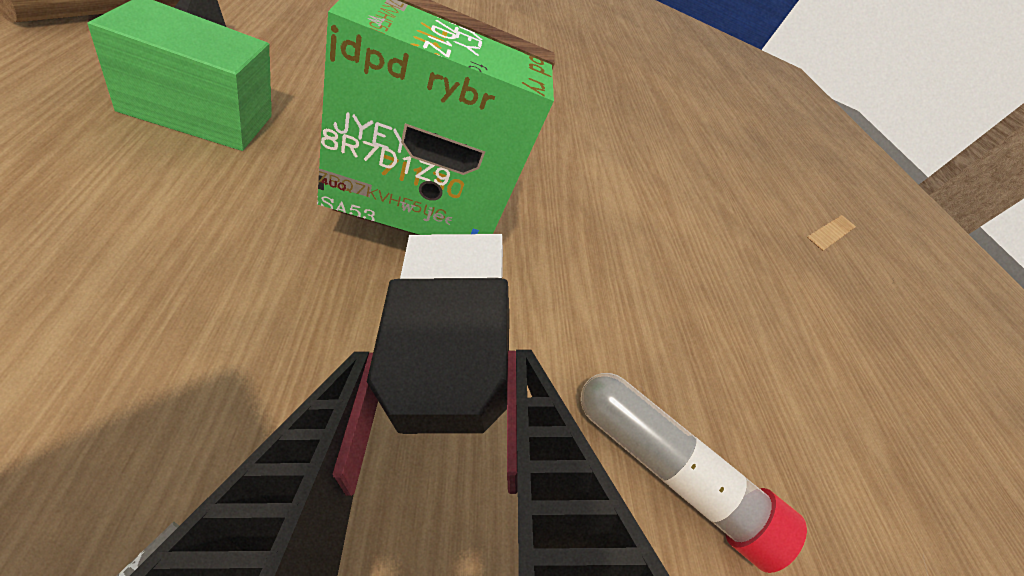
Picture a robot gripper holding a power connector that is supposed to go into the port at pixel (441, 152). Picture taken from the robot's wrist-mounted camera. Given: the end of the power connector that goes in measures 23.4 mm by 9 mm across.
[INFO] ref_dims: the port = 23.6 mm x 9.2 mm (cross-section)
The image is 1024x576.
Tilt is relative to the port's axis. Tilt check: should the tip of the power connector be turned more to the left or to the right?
right

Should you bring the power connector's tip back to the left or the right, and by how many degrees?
The right, 3°

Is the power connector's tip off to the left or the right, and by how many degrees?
The left, 3°

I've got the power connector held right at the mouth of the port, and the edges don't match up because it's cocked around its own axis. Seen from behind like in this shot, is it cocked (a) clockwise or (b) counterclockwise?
b

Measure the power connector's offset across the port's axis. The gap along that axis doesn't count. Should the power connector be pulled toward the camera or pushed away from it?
pulled

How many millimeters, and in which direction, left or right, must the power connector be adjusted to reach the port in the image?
10 mm, left

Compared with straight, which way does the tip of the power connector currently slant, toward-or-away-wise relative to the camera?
Toward the camera

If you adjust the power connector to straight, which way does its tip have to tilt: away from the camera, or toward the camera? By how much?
Away from the camera, 3 degrees
